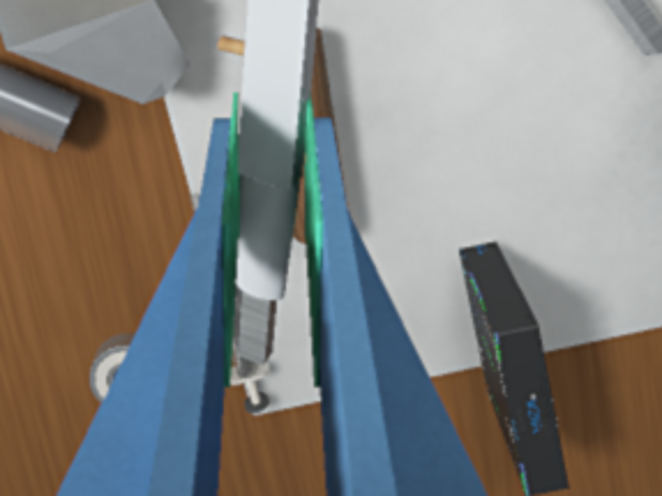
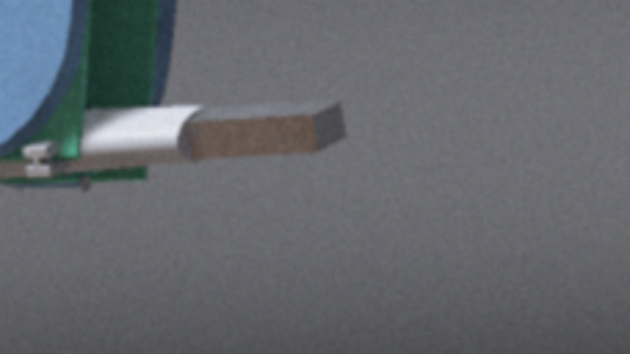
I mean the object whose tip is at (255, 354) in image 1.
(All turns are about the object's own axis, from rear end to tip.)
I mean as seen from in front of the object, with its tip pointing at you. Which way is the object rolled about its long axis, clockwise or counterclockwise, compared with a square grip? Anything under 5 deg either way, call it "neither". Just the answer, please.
counterclockwise
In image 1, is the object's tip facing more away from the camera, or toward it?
away
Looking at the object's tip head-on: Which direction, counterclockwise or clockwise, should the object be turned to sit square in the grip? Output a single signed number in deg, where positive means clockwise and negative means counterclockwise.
24.9
